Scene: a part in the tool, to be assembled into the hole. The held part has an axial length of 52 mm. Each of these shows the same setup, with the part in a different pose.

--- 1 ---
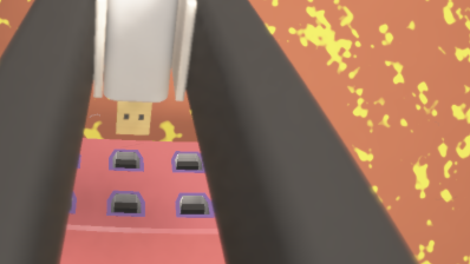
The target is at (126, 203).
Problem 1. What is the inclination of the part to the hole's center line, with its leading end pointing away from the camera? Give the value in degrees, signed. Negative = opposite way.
0
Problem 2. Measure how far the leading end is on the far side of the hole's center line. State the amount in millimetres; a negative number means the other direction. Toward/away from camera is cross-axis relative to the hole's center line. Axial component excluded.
0.0
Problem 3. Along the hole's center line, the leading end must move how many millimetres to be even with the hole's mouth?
28.4 mm

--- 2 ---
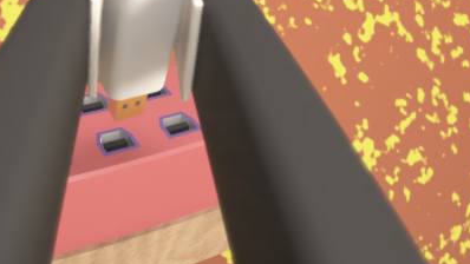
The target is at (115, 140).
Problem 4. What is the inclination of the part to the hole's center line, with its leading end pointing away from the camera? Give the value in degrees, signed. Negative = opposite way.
14
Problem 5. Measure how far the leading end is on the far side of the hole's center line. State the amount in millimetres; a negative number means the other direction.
0.2
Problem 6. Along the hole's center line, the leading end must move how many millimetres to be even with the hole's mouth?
11.1 mm

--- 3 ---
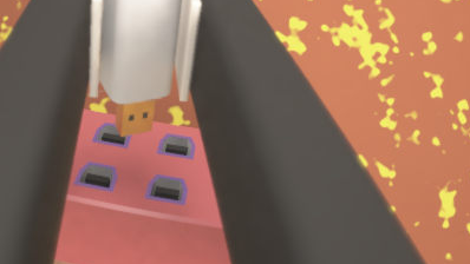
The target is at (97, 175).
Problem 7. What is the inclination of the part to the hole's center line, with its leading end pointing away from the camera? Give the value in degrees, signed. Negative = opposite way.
0
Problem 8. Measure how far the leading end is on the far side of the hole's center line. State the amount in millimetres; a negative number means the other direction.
-0.5
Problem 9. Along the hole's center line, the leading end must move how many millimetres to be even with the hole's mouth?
18.7 mm

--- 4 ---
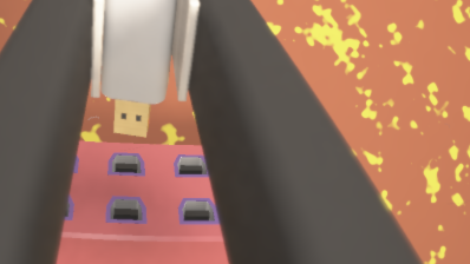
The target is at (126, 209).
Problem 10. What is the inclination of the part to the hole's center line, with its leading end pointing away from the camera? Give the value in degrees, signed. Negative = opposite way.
0
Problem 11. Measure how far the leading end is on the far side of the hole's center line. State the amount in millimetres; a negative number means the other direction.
6.4
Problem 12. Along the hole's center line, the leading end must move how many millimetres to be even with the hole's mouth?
23.5 mm

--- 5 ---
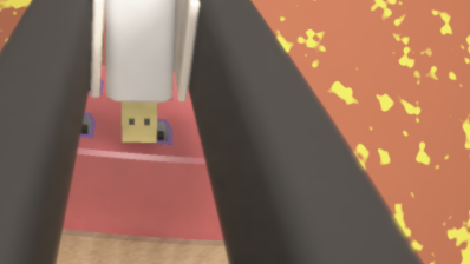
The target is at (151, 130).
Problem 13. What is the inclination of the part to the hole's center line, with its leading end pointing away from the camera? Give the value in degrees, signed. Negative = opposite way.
-10
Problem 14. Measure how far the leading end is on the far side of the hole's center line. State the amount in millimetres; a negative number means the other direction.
-4.1
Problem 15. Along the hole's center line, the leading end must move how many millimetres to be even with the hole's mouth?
1.5 mm

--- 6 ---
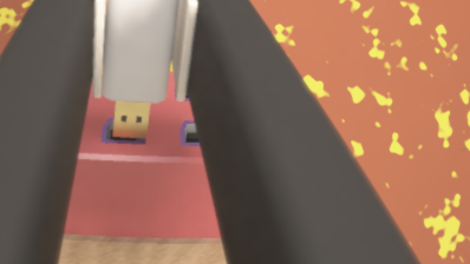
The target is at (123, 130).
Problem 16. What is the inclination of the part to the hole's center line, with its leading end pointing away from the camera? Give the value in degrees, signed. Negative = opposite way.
-4
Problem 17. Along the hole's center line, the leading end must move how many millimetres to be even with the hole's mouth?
0.4 mm

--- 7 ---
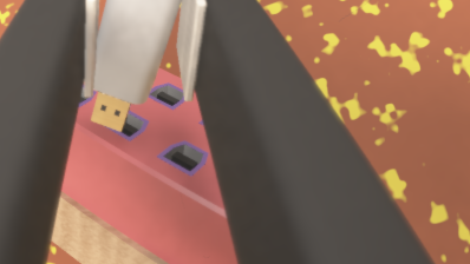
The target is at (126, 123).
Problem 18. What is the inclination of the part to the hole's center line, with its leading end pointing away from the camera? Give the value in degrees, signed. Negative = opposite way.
5
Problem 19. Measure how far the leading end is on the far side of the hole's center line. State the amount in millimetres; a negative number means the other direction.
-4.4
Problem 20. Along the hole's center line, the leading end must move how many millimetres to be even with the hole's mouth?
5.0 mm

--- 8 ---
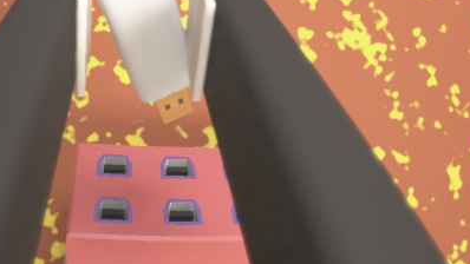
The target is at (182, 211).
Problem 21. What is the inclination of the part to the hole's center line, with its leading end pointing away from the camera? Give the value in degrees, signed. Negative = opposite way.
14
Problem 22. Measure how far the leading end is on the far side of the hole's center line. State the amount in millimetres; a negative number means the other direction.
7.9
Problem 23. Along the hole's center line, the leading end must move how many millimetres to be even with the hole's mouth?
29.4 mm
